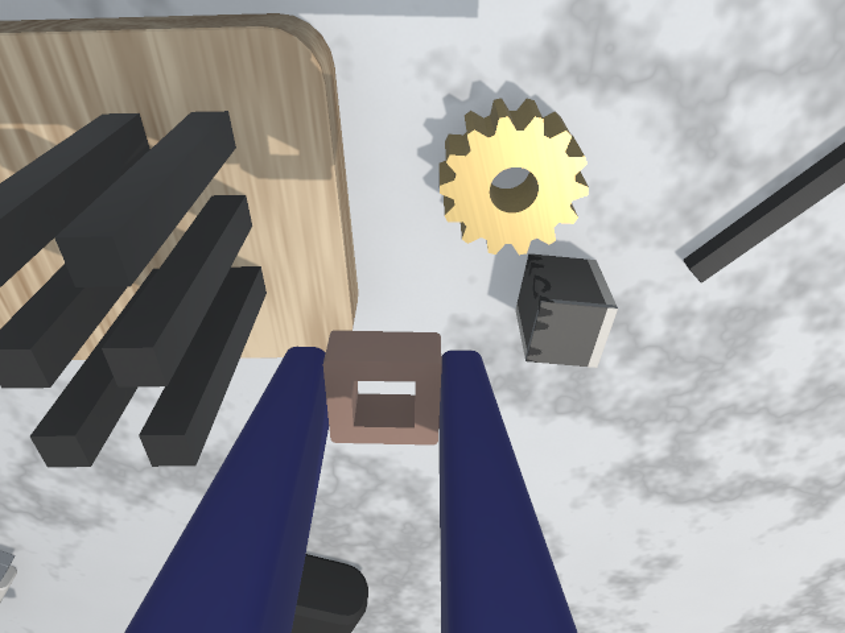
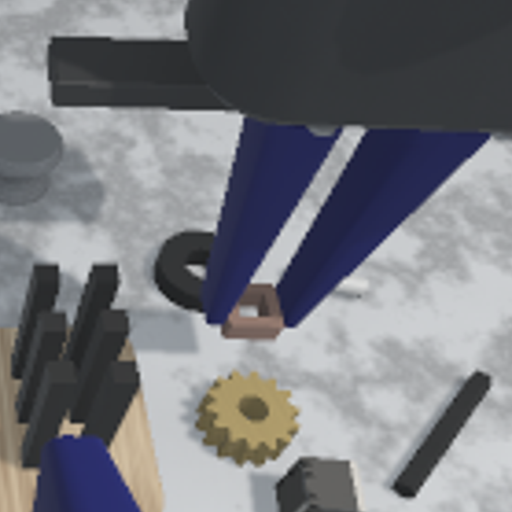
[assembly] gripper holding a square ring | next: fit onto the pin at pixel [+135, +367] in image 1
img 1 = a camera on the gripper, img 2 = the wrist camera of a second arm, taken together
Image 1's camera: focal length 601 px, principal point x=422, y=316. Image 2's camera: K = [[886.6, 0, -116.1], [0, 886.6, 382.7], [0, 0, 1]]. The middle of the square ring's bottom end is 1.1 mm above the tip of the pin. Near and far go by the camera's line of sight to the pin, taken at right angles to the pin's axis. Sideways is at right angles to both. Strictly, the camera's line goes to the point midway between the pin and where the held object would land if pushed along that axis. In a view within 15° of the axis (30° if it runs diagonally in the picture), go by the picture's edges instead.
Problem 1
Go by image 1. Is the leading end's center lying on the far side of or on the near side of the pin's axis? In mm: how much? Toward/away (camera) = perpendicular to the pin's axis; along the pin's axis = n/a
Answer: Near side, 14.1 mm

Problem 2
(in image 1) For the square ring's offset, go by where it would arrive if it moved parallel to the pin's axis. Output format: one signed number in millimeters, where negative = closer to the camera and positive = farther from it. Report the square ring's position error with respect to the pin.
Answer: -14.1

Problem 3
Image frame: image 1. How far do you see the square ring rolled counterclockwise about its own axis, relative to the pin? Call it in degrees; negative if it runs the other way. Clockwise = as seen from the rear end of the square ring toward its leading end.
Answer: -3

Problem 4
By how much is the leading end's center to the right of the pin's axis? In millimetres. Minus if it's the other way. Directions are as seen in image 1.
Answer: 31.6

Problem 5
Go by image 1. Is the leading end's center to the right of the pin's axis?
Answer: Yes

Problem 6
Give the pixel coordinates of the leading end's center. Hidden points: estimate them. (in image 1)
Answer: x=386, y=372

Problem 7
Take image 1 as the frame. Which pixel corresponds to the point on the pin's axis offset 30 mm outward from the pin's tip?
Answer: x=10, y=569

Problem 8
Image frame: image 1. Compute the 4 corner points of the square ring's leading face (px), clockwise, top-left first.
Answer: x=329, y=328, x=441, y=331, x=437, y=411, x=337, y=409

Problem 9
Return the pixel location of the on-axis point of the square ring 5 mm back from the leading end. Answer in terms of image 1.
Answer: x=384, y=397

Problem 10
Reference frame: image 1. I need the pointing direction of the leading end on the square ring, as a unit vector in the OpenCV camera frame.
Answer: [0.01, -0.58, 0.82]

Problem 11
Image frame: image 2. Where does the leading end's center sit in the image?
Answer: x=244, y=318

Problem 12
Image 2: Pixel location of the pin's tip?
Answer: x=115, y=320

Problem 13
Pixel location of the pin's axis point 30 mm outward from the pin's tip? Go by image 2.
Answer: x=145, y=246

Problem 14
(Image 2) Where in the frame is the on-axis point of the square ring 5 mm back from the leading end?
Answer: x=250, y=307

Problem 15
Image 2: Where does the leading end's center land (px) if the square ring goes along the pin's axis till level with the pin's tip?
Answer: x=242, y=321

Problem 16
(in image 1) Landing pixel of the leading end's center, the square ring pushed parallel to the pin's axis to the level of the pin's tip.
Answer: x=386, y=367
